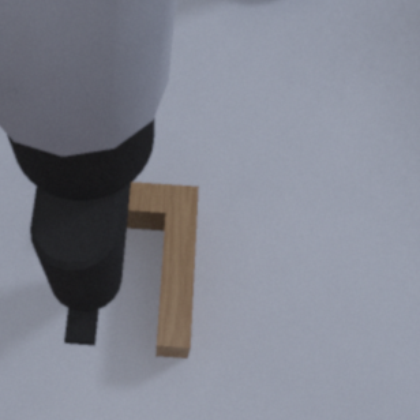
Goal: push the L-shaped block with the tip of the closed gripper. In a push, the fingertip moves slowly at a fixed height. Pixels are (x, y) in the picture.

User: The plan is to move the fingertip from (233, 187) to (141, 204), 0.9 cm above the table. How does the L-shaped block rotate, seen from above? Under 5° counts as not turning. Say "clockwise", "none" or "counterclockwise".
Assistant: counterclockwise

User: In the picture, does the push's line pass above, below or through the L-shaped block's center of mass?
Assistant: Above it

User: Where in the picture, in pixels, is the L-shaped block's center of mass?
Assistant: (159, 247)

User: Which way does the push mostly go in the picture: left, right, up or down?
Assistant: left
